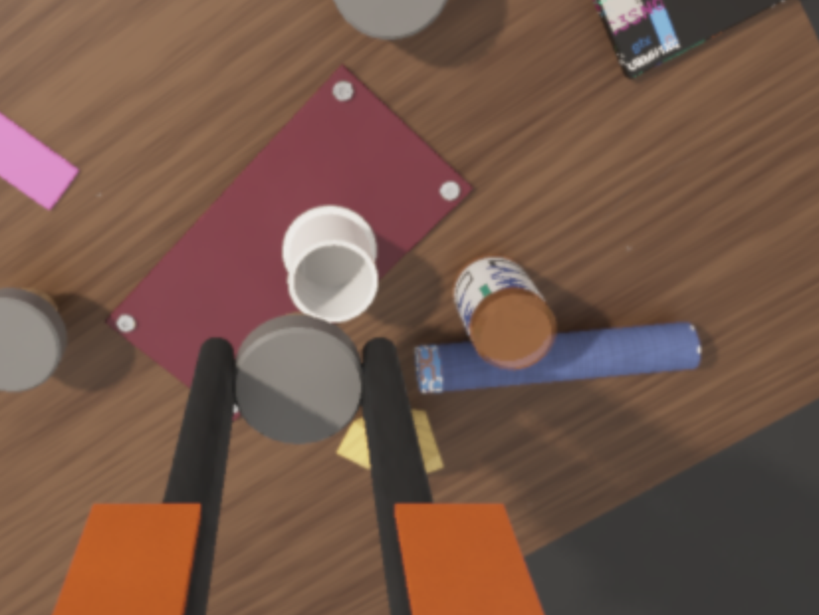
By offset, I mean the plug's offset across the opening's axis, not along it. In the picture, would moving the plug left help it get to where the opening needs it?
No
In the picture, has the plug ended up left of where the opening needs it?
Yes
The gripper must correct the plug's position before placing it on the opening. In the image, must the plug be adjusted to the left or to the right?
To the right
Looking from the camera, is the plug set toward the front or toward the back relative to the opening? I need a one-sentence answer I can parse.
It is set toward the back.
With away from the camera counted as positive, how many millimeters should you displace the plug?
-8.7 mm
